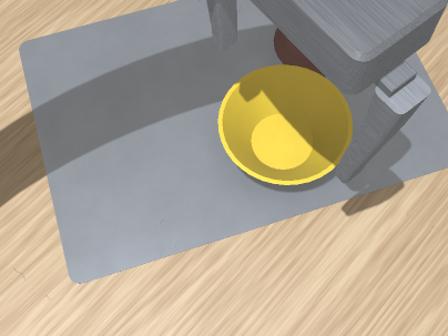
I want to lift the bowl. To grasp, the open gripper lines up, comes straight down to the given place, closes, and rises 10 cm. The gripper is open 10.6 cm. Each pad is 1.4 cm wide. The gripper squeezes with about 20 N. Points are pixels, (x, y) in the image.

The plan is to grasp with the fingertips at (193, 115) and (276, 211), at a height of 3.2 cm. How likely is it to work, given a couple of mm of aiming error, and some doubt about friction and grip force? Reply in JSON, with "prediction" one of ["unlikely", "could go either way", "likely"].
{"prediction": "unlikely"}
